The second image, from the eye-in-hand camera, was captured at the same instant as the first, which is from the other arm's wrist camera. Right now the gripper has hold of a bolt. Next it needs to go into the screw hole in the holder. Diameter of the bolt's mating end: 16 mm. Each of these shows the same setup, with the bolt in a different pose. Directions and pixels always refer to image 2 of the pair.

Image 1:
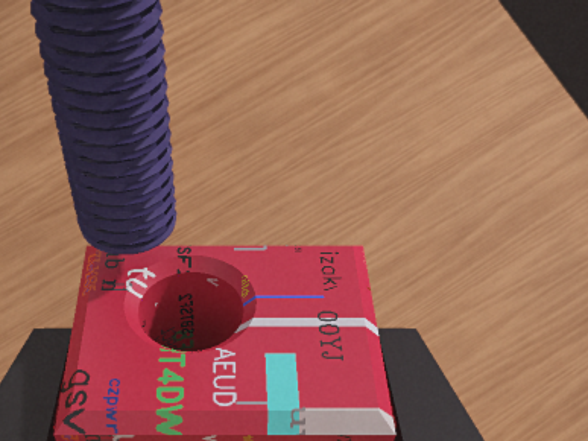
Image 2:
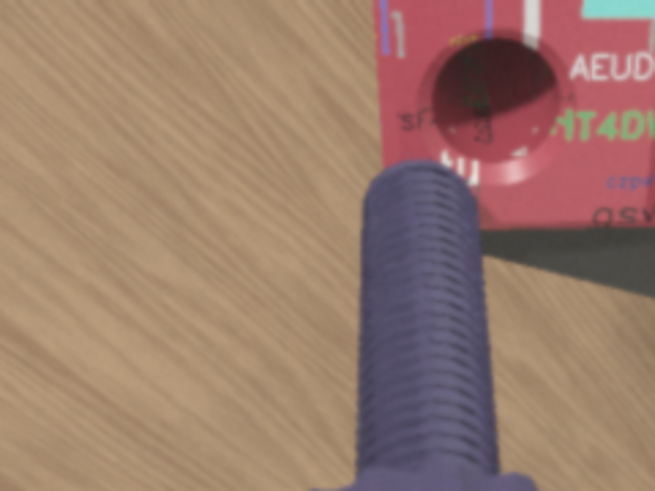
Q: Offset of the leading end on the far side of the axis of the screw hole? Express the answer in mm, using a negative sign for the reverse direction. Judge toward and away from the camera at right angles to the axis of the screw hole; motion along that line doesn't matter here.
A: 9.8

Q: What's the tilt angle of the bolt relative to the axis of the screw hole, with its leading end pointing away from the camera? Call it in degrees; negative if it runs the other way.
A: 0.0

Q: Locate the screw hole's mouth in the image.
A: (496, 110)

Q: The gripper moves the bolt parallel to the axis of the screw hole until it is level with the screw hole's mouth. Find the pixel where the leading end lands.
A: (419, 182)

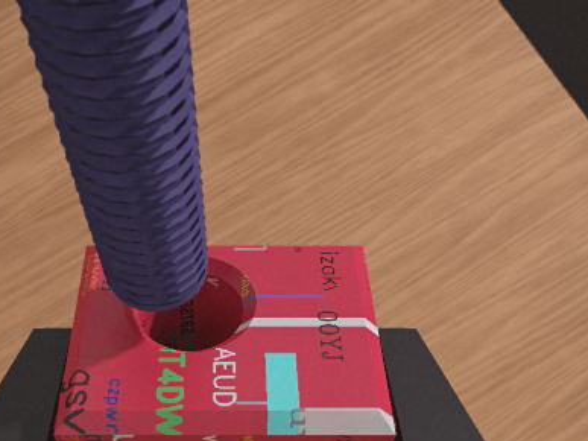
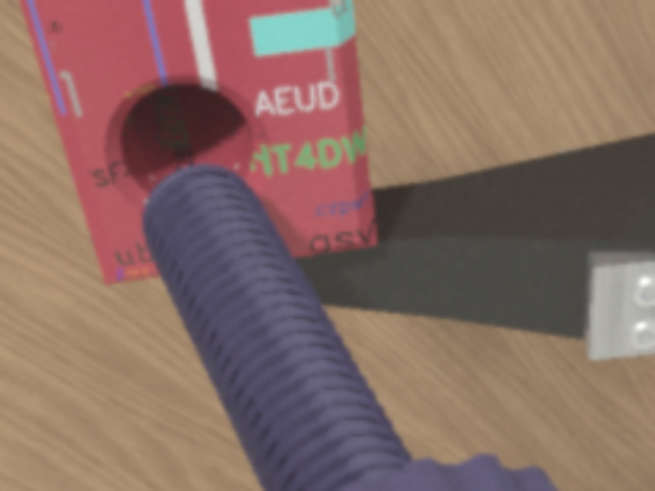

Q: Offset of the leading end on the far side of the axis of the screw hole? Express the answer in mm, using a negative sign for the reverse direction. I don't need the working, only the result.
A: 4.8

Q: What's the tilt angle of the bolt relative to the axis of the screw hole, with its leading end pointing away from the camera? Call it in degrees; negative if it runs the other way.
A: -0.6

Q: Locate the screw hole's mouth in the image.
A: (189, 155)

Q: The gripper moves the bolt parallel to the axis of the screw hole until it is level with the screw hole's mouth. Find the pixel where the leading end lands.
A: (195, 188)

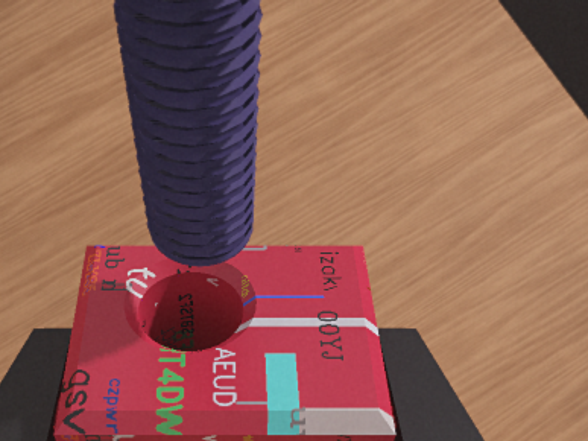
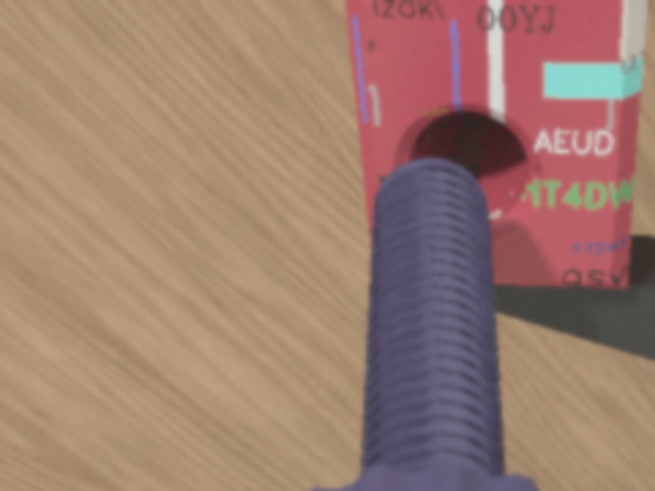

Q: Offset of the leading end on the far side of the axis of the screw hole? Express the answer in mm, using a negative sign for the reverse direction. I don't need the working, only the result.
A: -1.1

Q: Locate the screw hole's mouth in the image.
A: (467, 176)

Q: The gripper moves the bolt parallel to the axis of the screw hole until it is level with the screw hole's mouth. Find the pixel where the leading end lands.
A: (441, 162)

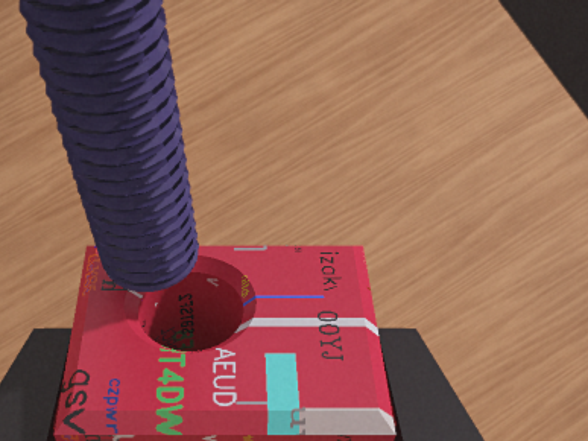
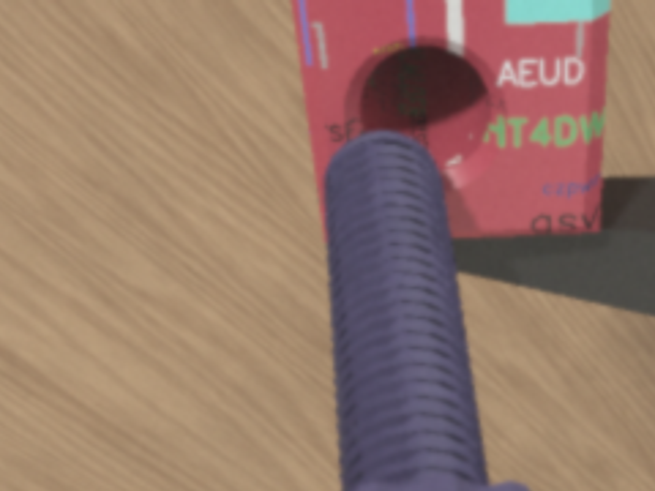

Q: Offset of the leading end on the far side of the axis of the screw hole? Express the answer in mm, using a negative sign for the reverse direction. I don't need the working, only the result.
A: 6.9

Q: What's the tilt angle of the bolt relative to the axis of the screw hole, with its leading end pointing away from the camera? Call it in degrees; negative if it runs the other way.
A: -3.4

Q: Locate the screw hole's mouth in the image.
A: (425, 119)

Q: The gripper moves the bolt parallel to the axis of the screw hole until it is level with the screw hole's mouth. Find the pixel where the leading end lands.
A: (382, 167)
